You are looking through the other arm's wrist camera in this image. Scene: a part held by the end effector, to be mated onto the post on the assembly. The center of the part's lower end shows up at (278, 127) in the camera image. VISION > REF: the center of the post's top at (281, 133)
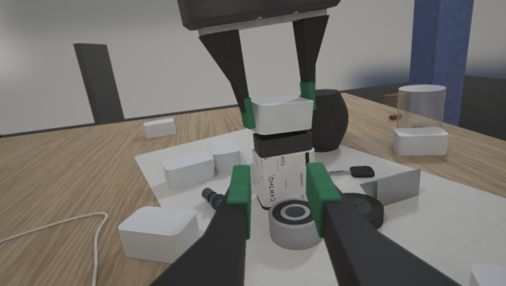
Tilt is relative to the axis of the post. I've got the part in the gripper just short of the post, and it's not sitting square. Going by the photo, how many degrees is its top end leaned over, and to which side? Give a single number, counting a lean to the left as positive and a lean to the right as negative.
-7°
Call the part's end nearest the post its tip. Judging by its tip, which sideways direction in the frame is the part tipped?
Left
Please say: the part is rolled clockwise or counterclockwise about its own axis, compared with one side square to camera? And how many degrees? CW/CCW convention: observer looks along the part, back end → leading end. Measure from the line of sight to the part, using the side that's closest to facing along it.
Counterclockwise, 31 degrees
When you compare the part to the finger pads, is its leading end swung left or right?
Left
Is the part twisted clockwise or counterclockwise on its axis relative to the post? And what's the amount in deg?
Counterclockwise, 14 degrees
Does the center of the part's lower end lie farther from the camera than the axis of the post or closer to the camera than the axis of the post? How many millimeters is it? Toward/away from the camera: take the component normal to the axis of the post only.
Can't tell exactly from this view: probably between 6 mm closer and 8 mm farther. I'd look again from closer, or from another side.
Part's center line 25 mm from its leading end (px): (279, 101)
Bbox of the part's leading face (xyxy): [244, 120, 314, 135]
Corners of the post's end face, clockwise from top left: (251, 133), (301, 125), (312, 133), (258, 142)
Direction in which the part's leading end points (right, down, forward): [-0.02, 0.95, 0.32]
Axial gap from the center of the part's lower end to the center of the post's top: 6 mm
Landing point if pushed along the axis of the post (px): (279, 132)
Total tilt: 7 degrees
